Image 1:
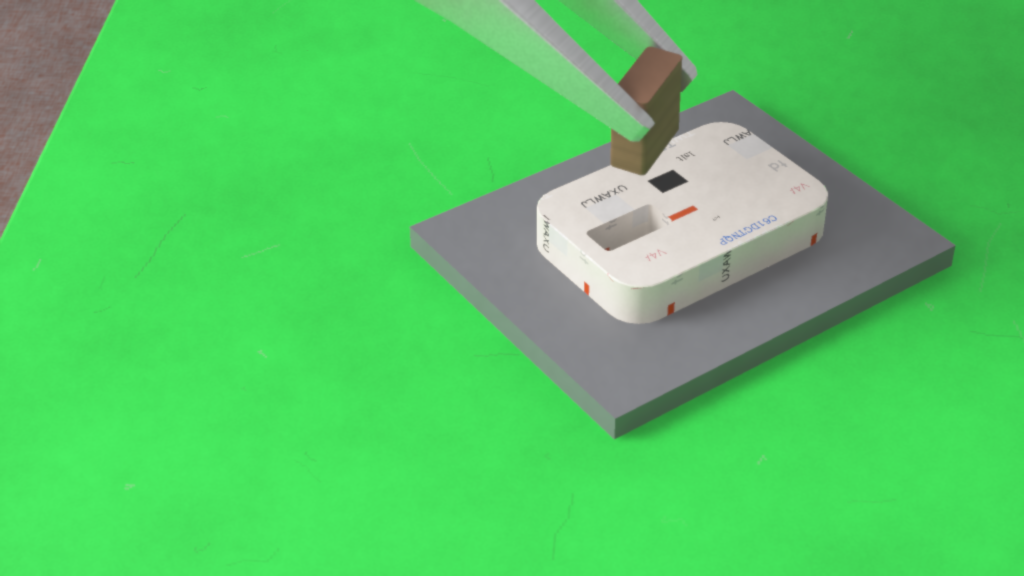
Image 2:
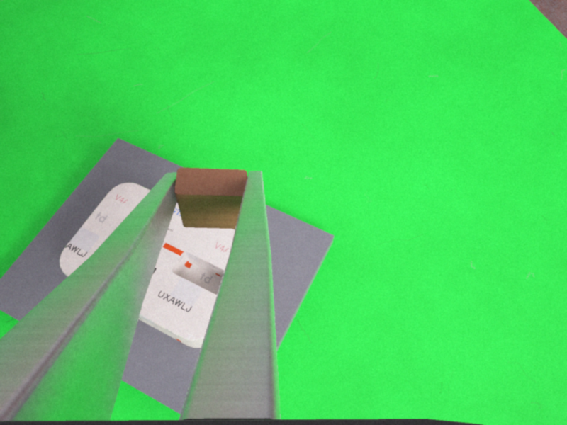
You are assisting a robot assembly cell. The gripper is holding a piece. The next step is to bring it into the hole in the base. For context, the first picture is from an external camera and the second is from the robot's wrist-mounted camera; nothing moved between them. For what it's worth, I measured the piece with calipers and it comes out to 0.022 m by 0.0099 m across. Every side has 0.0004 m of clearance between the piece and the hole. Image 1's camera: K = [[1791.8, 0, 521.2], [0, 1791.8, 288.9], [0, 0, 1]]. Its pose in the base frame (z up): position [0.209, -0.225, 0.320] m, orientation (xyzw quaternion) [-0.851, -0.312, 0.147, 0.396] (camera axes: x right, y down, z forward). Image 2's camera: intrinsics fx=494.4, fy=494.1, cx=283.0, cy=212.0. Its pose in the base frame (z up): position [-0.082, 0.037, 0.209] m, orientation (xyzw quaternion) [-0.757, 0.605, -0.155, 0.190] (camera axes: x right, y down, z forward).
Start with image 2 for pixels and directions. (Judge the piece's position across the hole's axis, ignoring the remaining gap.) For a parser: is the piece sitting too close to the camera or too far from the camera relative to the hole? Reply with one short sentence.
It is too far from the camera.
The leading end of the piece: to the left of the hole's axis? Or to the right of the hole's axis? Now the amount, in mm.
Right, 11.4 mm
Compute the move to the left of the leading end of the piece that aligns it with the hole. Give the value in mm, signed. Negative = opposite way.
+11.4
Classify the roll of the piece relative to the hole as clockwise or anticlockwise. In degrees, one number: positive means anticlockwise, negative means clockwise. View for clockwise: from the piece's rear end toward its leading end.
+27
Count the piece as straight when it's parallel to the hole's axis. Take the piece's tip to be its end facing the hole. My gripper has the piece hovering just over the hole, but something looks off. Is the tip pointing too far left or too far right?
Too far left.
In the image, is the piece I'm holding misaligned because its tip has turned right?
No
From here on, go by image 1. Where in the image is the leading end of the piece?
(645, 146)
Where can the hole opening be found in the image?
(629, 227)
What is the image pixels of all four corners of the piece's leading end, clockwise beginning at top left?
(645, 117), (680, 127), (644, 177), (608, 165)
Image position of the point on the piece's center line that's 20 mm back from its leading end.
(647, 82)
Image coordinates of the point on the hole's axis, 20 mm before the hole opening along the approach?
(632, 167)
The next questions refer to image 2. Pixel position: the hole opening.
(201, 272)
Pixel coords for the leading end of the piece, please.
(215, 216)
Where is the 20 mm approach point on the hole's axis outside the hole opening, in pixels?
(193, 252)
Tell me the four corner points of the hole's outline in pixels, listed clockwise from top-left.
(184, 250), (231, 273), (218, 296), (170, 271)
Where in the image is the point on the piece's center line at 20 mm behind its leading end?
(212, 186)
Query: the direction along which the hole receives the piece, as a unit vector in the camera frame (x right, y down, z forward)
[-0.01, 0.48, 0.88]
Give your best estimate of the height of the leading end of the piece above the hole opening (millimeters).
35.2 mm
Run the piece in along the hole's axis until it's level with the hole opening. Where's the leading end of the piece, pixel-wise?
(225, 256)
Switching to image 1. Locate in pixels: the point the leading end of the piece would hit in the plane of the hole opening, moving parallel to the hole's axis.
(639, 254)
